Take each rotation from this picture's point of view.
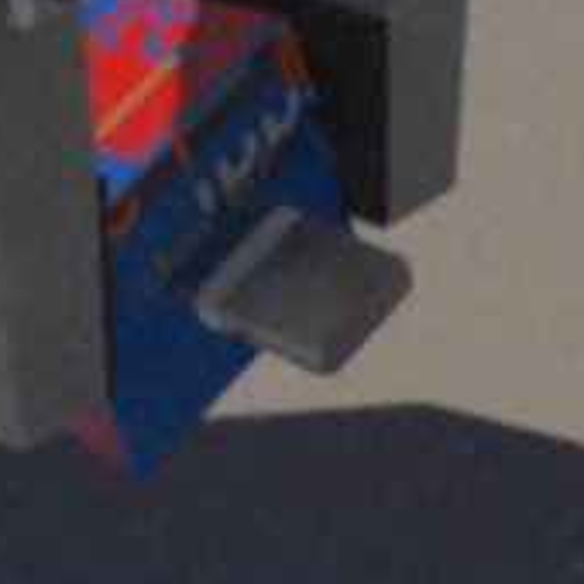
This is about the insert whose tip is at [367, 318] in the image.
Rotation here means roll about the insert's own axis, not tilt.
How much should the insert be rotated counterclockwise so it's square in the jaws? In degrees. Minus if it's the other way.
-18.9
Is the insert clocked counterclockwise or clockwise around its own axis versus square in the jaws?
counterclockwise
